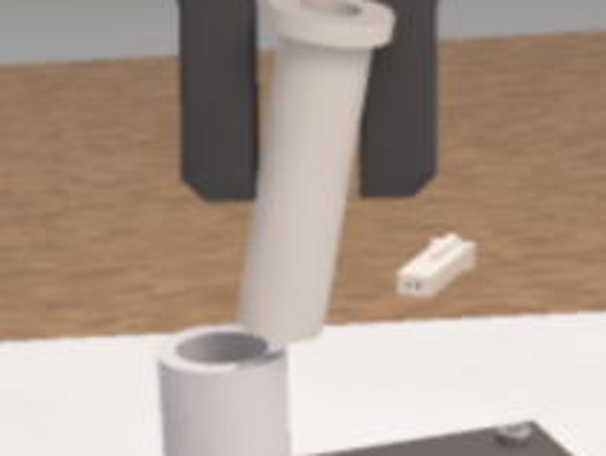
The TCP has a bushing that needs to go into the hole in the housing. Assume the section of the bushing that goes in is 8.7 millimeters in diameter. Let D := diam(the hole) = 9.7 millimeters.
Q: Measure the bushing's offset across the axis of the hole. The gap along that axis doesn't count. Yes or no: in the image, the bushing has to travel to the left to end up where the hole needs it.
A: Yes

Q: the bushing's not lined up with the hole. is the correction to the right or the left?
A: to the left
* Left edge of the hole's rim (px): [174, 350]
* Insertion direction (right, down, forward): [0.06, 0.89, 0.46]
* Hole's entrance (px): [221, 347]

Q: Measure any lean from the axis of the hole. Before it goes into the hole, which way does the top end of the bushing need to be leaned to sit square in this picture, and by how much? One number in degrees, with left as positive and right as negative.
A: 10°

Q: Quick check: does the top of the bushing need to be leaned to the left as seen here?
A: Yes.
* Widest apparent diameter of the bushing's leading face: 87 px
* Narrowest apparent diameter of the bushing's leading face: 34 px
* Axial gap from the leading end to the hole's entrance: 3 mm
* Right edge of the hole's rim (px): [268, 345]
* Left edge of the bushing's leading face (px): [237, 319]
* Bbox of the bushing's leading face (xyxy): [237, 307, 322, 342]
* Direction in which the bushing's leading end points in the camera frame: [-0.11, 0.85, 0.51]

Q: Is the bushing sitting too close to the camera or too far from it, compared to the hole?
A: Too close

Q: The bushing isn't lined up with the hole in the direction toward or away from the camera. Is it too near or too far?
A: Too near

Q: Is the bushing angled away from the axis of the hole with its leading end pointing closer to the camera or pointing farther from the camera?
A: Farther
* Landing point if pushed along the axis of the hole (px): [281, 356]
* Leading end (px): [280, 324]
